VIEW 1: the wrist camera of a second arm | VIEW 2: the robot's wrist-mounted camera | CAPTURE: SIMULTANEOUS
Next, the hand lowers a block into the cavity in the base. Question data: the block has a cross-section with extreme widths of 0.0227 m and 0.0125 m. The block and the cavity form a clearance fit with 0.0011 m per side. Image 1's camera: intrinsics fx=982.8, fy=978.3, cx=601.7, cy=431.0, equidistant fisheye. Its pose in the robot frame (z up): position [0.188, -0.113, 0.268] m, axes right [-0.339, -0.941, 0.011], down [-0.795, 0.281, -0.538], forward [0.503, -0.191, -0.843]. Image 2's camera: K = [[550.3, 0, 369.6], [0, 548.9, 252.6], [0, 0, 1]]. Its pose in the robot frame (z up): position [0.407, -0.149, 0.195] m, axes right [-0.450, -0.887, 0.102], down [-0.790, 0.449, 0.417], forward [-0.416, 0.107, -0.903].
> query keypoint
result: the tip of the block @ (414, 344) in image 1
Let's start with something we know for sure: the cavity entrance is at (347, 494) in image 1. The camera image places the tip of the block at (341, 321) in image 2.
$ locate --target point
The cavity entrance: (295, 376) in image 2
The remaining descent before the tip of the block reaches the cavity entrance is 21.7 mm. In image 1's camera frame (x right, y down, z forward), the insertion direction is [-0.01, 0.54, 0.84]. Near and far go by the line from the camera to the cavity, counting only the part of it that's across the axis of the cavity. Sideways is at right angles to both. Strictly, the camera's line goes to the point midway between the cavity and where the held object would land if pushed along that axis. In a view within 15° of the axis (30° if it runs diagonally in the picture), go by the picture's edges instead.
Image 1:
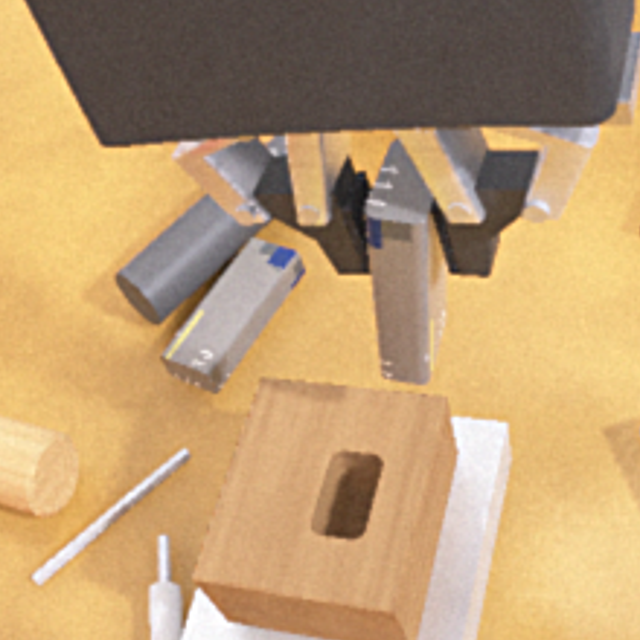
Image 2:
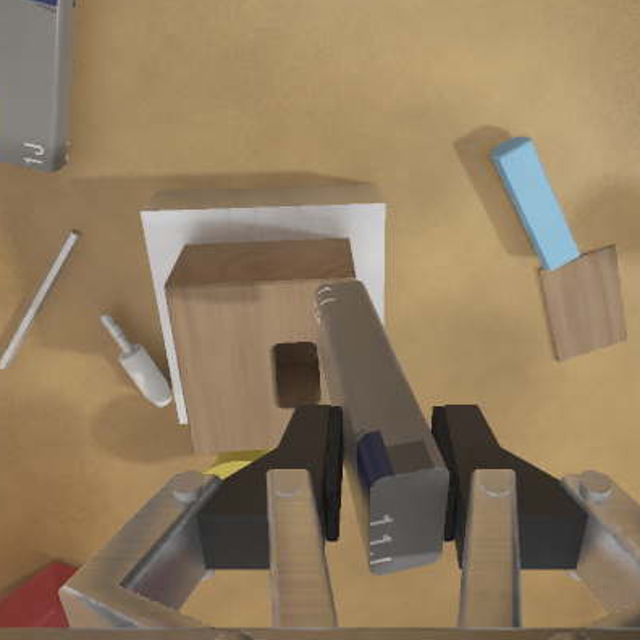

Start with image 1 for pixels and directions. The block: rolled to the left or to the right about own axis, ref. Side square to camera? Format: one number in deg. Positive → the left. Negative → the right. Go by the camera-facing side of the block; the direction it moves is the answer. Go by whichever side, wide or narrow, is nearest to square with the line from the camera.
16
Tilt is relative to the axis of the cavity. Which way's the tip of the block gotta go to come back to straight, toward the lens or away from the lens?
Toward
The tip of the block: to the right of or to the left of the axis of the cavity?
Right
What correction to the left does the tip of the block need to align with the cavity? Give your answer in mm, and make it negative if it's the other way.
27.3
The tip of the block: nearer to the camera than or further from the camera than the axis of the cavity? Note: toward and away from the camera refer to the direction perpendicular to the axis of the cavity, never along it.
Further
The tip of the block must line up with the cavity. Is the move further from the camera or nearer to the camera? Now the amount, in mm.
Nearer, 21.6 mm
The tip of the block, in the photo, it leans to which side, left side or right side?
left
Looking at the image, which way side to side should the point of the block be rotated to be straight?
Right
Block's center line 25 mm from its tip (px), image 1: (411, 282)
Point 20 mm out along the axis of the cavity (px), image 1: (329, 452)
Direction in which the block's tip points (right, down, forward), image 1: [-0.13, 0.49, 0.86]
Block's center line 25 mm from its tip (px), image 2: (362, 386)
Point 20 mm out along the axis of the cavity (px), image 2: (294, 421)
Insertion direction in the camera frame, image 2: [-0.10, -0.42, 0.90]
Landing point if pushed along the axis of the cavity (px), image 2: (336, 281)
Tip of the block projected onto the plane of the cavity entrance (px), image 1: (425, 394)
